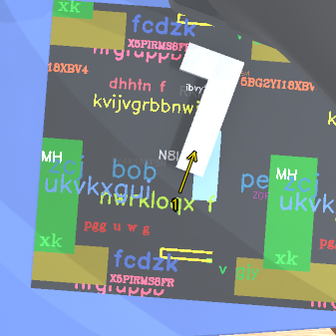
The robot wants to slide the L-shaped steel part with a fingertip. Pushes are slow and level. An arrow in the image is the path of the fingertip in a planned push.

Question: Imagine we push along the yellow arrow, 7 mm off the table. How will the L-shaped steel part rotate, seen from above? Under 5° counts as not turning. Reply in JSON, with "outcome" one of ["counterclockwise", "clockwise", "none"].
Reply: {"outcome": "none"}
